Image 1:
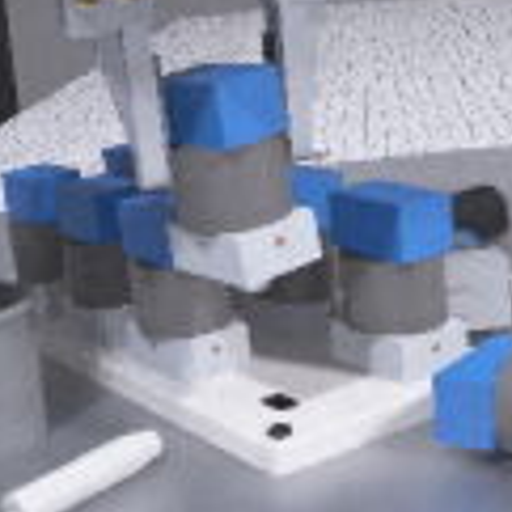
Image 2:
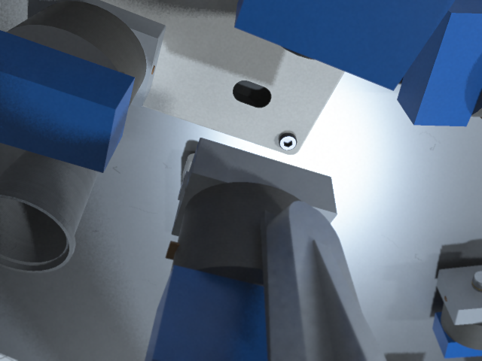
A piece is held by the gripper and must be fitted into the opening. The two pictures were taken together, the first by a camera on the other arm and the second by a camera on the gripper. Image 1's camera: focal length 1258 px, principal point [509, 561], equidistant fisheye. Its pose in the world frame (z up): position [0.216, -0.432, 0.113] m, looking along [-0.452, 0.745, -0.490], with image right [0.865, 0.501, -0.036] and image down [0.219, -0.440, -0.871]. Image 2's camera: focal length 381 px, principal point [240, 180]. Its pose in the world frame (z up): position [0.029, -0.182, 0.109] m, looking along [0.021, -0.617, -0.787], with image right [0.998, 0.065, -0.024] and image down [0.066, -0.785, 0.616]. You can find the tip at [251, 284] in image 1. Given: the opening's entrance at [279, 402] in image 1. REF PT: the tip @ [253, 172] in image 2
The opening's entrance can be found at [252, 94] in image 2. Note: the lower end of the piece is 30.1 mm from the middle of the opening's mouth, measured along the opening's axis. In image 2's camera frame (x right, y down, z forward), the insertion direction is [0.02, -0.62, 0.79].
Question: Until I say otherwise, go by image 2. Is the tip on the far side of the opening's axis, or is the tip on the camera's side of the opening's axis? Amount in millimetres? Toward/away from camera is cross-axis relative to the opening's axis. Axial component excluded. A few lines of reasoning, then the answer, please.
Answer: Image 2: tip at [253, 172], opening at [252, 94]
Image 1: tip at [251, 284], opening at [279, 402]
Let g be the gap along the axis, d the offset away from image 2's camera, and s the offset to the right in image 2
s ≈ 0.4 mm
In image 2 it looks 17.9 mm out along the axis: 0.43 g + 0.9 d = 17.9
In image 1 it looks 26.3 mm out along the axis: 0.93 g - 0.29 d - 0.22 s = 26.3
Solving: g = 30.1 mm, d = 5.5 mm
Answer: Far side, 5.5 mm

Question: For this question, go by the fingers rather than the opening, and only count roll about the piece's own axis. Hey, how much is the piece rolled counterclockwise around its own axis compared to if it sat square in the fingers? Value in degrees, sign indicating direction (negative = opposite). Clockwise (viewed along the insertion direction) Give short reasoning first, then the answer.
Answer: Across its tip, its midline runs from [232, 166] to [274, 178]
Square in the fingers, that would run from [236, 161] to [270, 183]
So it's rolled about 19° counterclockwise
Answer: +19

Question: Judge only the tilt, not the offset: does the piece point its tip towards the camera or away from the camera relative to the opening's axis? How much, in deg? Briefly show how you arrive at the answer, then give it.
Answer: If it were straight, the piece would be seen about 37° from end-on
It's seen about 42° from end-on
Its back end leans 42 - 37 = 5° away from the camera, so its tip points towards the camera
Answer: Towards, 5°

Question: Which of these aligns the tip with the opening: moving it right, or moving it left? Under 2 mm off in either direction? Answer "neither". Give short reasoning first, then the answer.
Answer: Tip at [253, 172], opening at [252, 94]
Gap along the axis ≈ 30.1 mm
Pushed straight in, it lands at [253, 111]
Its miss has a component of 1.2 px right
Scale that way ≈ 3.42 px/mm
Offset = 1.2 / 3.42 = 0.4 mm
Answer: neither

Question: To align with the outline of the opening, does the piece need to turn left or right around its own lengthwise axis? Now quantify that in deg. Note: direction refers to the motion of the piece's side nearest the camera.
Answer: Right, 2°

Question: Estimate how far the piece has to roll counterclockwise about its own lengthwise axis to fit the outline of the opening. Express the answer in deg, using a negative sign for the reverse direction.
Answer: -2

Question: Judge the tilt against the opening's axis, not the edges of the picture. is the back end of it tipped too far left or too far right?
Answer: left
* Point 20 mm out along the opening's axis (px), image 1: [269, 320]
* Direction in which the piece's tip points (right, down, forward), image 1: [0.12, 0.83, 0.55]
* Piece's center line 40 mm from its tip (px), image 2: [243, 341]
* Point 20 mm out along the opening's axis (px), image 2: [252, 129]
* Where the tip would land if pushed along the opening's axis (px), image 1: [266, 411]

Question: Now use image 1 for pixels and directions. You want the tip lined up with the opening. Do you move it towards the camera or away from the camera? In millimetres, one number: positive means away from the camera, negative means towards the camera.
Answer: +4.7

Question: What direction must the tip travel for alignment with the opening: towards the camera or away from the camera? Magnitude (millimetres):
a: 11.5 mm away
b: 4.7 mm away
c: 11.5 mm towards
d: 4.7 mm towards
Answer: b
